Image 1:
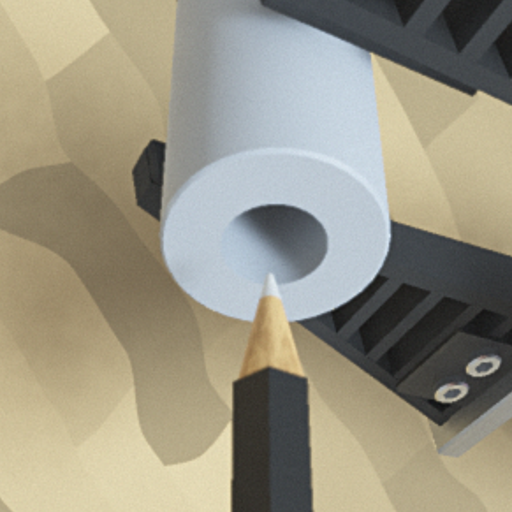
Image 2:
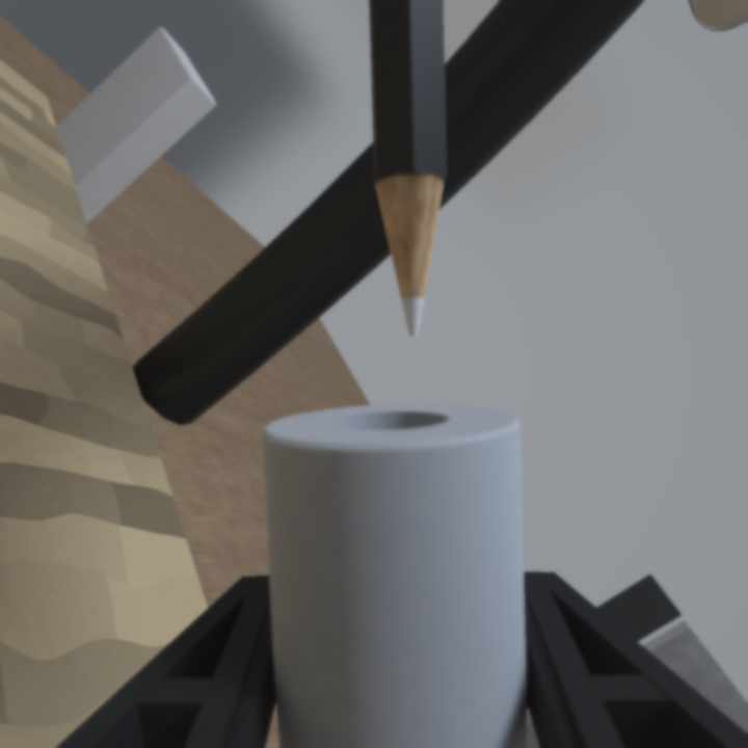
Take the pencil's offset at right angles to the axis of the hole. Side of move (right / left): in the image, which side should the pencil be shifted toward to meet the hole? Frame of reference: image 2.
Left

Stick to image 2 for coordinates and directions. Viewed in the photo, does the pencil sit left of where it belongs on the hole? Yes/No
No

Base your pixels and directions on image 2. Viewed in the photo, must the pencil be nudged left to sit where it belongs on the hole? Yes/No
Yes

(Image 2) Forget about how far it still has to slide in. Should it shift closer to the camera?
Yes

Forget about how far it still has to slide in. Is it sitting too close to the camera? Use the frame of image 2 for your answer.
No

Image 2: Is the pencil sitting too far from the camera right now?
Yes
